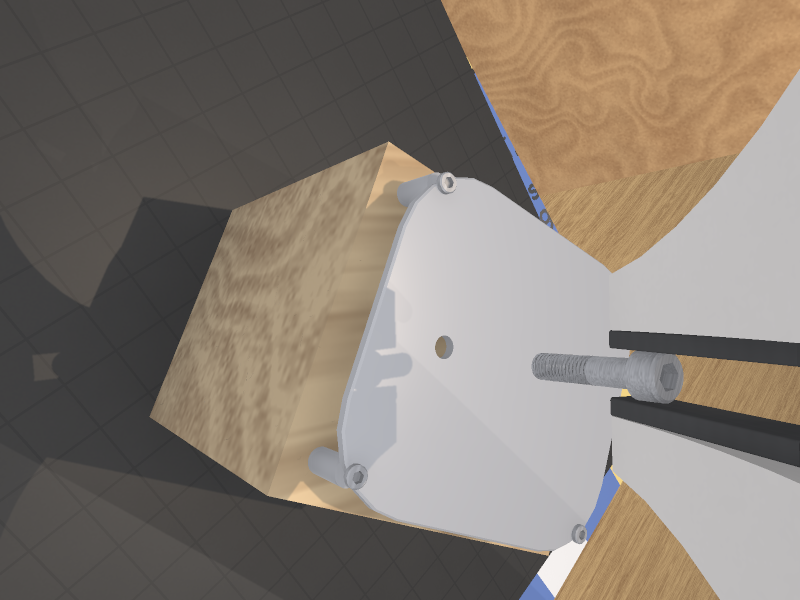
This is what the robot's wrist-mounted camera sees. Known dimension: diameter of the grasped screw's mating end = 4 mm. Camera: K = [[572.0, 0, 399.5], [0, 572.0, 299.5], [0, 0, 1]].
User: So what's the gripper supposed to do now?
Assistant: Swing the grasped screw's tail end 5 deg to the far side, pivoting on its tip. Shift the grasped screw 1.7 mm toward the top of the picture and 1.5 mm to the far side. Then push it straight in.
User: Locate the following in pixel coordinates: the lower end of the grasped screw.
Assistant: (540, 366)
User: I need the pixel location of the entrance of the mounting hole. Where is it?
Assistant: (444, 347)
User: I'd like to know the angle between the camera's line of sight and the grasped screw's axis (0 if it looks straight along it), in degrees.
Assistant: 44 deg
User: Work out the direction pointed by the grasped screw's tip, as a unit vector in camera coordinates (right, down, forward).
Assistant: [-0.50, 0.04, 0.86]
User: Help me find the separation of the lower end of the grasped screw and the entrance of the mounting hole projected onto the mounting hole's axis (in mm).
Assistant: 24.2 mm
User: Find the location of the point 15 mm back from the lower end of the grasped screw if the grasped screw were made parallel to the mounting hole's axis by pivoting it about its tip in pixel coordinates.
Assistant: (633, 375)
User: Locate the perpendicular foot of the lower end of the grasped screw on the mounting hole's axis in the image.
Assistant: (548, 355)
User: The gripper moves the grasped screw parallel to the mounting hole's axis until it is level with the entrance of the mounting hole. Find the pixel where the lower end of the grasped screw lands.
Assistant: (437, 356)
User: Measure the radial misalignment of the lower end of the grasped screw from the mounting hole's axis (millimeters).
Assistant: 2.3 mm
